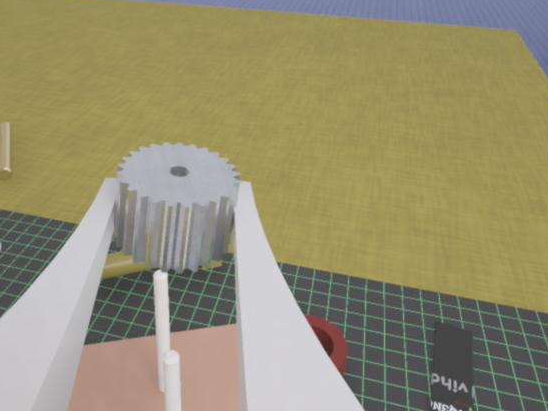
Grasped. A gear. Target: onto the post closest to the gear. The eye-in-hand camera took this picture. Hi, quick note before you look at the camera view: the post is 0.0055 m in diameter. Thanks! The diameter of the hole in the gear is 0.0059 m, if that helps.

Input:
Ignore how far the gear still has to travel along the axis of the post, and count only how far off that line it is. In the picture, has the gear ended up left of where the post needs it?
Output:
No
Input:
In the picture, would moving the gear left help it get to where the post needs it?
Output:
Yes
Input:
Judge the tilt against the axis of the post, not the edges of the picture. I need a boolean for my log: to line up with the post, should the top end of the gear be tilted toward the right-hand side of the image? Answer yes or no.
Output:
no
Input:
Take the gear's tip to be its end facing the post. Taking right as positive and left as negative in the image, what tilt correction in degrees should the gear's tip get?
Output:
7°
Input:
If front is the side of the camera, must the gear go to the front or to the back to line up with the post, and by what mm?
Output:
To the front, 1.9 mm.
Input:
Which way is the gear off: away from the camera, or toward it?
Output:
away
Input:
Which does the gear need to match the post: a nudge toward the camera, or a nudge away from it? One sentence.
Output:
It needs a nudge toward the camera.
